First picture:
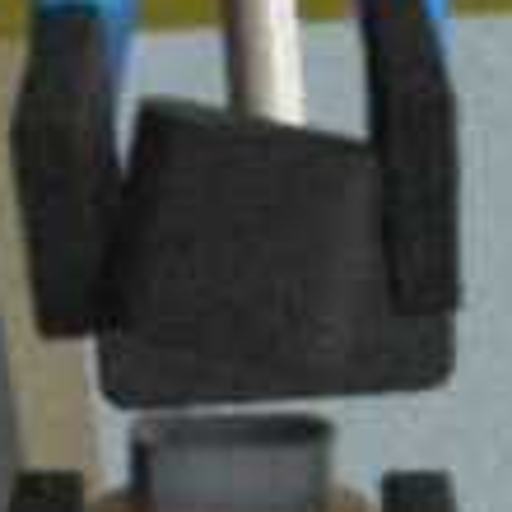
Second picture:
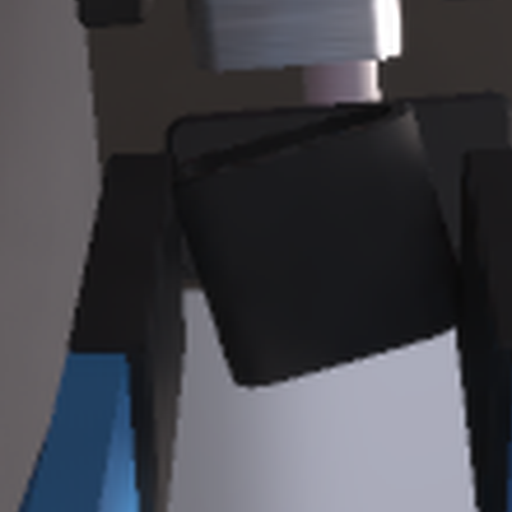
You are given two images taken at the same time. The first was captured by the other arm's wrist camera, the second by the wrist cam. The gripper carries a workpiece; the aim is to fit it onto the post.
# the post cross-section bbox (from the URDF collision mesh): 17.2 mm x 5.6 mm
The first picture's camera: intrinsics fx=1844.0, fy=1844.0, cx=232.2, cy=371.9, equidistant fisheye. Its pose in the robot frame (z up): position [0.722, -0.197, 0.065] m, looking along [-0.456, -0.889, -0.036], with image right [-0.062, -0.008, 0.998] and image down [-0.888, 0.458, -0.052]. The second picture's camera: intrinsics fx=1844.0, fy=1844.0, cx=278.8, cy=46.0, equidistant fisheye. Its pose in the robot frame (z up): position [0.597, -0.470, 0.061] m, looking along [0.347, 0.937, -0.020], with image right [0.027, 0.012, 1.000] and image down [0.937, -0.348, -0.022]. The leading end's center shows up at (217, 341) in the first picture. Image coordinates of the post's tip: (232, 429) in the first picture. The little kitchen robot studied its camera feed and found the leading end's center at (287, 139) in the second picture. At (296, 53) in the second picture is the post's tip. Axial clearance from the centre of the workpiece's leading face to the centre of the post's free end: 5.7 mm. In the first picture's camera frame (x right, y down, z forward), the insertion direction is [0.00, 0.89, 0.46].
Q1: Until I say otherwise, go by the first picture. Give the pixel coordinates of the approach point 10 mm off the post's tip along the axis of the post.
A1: (232, 318)

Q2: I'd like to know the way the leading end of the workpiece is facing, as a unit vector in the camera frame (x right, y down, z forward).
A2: [-0.21, 0.94, 0.28]

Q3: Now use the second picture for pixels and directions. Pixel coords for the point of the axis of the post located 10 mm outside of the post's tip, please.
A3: (307, 163)

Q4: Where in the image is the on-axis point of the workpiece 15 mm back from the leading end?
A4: (339, 307)

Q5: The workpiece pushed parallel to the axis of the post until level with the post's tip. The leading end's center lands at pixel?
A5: (280, 73)

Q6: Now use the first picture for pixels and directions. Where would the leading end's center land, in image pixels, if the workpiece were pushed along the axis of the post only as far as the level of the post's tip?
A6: (217, 403)

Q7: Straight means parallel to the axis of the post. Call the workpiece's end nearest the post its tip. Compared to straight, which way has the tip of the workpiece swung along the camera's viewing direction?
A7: Toward the camera

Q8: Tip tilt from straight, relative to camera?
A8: 10° toward the camera.

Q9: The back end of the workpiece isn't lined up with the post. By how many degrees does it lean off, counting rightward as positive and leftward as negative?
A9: +12°

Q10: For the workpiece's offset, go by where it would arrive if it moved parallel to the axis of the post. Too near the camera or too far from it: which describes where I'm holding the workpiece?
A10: Too far from it.

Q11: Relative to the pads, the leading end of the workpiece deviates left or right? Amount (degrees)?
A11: Left, 16°

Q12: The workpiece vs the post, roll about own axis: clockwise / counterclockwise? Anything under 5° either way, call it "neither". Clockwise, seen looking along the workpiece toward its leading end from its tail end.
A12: neither

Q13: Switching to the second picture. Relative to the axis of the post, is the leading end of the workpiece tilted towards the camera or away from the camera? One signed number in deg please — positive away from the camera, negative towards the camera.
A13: 11

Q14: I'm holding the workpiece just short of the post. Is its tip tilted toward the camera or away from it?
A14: Away from the camera.

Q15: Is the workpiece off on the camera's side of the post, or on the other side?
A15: the camera's side
